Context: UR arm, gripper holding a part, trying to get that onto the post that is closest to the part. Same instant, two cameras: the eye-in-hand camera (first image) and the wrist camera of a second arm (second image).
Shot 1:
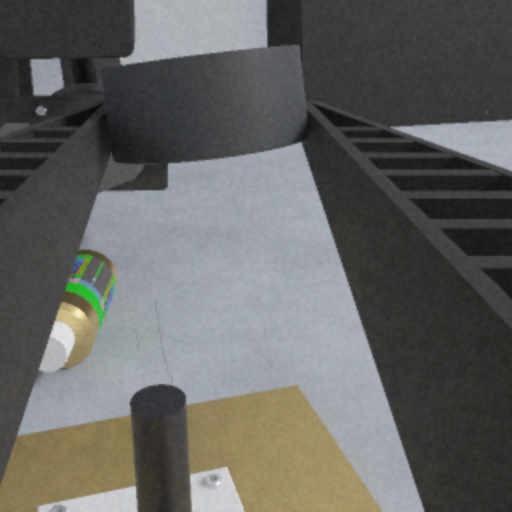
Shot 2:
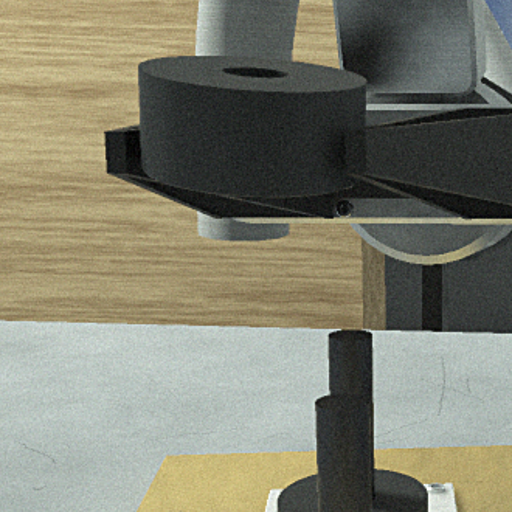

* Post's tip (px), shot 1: x=158, y=400
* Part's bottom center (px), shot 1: x=210, y=147
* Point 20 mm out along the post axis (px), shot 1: x=152, y=302
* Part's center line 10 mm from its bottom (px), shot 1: x=204, y=96
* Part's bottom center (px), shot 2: x=255, y=170
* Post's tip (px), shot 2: x=342, y=401
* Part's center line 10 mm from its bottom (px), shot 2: x=255, y=114
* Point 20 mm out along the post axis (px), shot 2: x=340, y=303
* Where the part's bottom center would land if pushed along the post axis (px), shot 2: x=265, y=416
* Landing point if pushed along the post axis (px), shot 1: x=219, y=367
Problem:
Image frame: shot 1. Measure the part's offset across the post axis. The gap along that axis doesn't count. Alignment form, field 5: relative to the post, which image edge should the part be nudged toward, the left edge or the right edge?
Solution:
Left edge
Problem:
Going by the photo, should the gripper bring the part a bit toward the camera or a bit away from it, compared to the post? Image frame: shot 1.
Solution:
A bit toward the camera, 10.0 mm.
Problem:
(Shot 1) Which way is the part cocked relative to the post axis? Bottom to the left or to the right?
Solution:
Right
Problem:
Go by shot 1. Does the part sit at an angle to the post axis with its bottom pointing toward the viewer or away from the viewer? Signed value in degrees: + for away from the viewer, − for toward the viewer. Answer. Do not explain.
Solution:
-6.1
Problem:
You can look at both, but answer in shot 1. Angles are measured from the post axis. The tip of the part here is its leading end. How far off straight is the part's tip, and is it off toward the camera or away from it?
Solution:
6.1°, toward the camera
